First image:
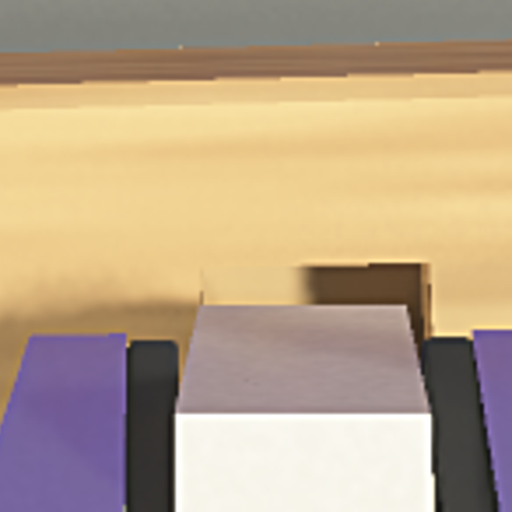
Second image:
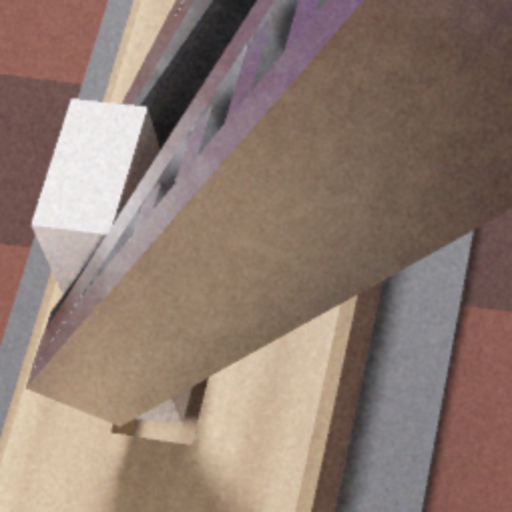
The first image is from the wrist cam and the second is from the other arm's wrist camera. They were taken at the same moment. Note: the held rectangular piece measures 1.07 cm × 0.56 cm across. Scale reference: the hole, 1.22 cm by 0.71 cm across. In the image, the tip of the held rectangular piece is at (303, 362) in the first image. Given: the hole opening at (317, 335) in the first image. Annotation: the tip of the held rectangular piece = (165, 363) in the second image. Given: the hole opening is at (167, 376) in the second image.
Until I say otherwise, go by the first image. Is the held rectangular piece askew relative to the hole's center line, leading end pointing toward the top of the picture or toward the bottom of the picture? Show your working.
Leading end at (303, 362)
20 mm back along its center line: (303, 442)
If it were straight, that would be at (317, 466)
The difference has a component of 23.6 px toward the top of the picture
At about 23.72 px/mm, that's 23.6 / 23.72 = 1.0 mm
Its back end leans asin(1.0 / 20) = 3° that way, so its leading end points toward the bottom of the picture
=> down

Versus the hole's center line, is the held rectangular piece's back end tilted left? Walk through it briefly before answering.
Leading end at (303, 362)
20 mm back along its center line: (303, 442)
If it were straight, that would be at (317, 466)
The difference has a component of 13.7 px left
At about 22.47 px/mm, that's 13.7 / 22.47 = 0.6 mm
Its back end leans asin(0.6 / 20) = 2° that way, so its leading end points right
=> yes

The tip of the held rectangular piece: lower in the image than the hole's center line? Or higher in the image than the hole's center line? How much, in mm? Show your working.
Leading end at (303, 362), hole at (317, 335)
Gap along the axis ≈ 3.9 mm
Pushed straight in, it lands at (301, 345)
Its miss has a component of 10.7 px toward the bottom of the picture
Scale that way ≈ 19.83 px/mm
Offset = 10.7 / 19.83 = 0.5 mm
=> 0.5 mm lower

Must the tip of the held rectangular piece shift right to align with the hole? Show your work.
Leading end at (303, 362), hole at (317, 335)
Gap along the axis ≈ 3.9 mm
Pushed straight in, it lands at (301, 345)
Its miss has a component of 16.4 px left
Scale that way ≈ 18.9 px/mm
Offset = 16.4 / 18.9 = 0.9 mm
=> yes
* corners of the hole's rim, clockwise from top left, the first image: (200, 268), (429, 262), (435, 403), (204, 408)
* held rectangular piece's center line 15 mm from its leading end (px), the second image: (129, 268)
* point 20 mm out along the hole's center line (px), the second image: (134, 246)
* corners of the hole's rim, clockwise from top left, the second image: (143, 311), (222, 322), (191, 444), (110, 432)
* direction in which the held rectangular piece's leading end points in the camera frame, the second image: [0.10, 0.43, 0.90]
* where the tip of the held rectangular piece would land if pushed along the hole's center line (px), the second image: (170, 386)
